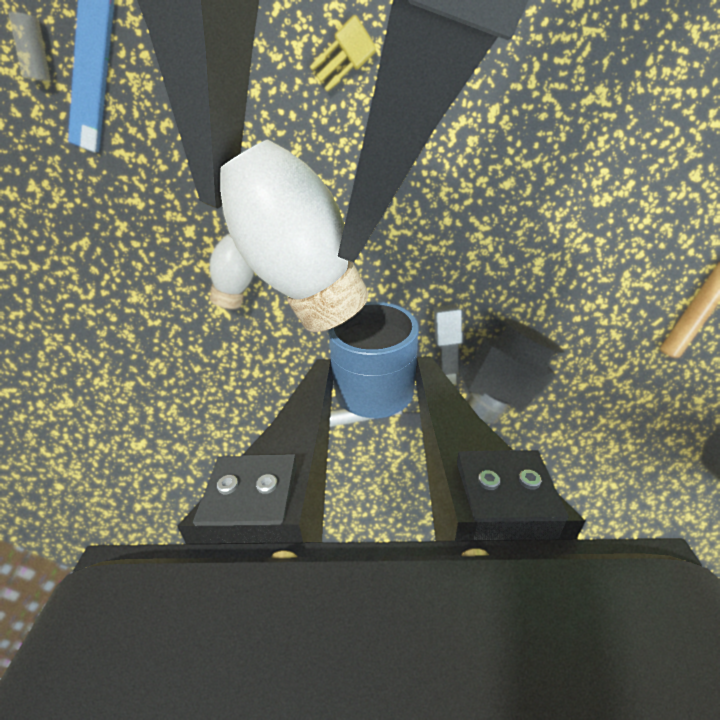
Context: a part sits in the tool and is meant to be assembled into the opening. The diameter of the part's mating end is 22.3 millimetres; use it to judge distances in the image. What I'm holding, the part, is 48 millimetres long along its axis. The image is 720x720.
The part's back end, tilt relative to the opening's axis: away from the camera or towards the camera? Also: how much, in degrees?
10 degrees away
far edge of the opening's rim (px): [370, 304]
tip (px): [337, 311]
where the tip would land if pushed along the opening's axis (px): [339, 333]
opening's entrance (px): [372, 325]
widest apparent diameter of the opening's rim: 78 px
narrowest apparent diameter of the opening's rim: 45 px
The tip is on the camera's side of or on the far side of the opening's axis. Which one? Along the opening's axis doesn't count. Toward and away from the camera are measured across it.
camera's side
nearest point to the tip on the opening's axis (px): [372, 303]
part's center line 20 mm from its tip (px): [303, 253]
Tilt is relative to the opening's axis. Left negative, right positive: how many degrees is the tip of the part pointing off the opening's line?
25°
